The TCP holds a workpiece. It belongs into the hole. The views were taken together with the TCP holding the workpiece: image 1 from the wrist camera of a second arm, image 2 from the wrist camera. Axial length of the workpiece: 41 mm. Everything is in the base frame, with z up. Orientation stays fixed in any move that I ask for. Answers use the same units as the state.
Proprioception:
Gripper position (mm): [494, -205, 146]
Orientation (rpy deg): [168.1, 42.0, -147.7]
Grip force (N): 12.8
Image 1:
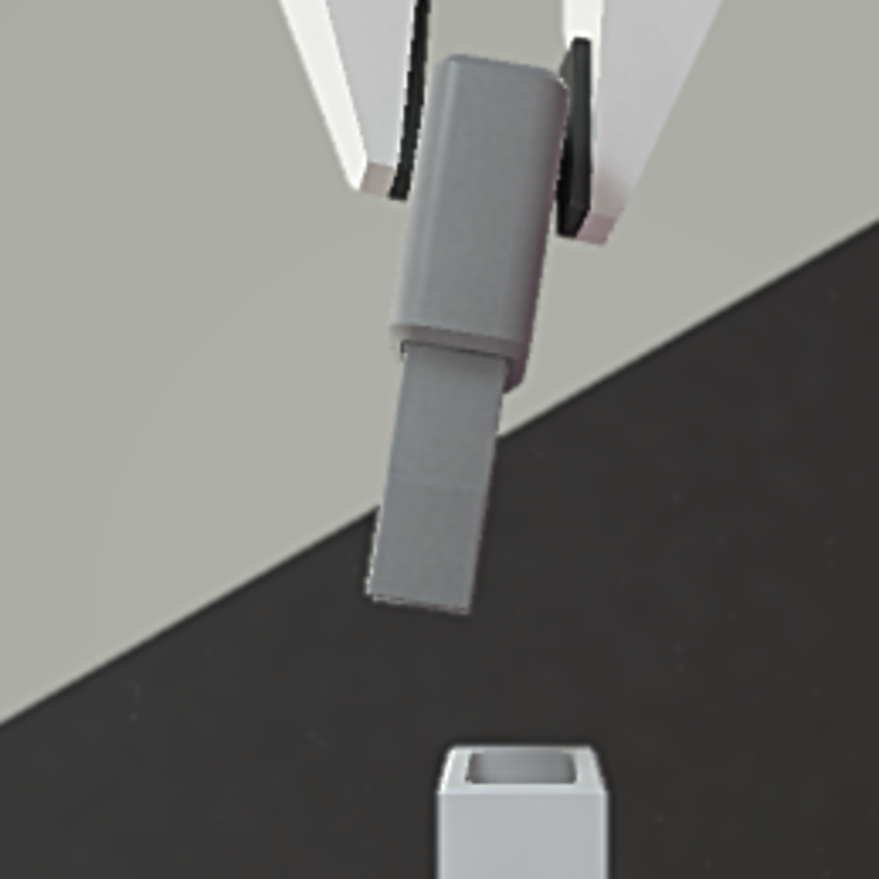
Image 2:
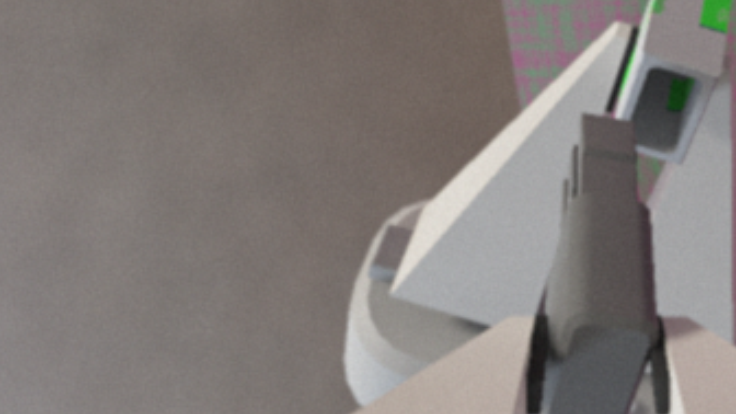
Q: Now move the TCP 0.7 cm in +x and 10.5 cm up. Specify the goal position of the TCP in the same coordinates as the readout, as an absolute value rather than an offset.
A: [501, -205, 251]
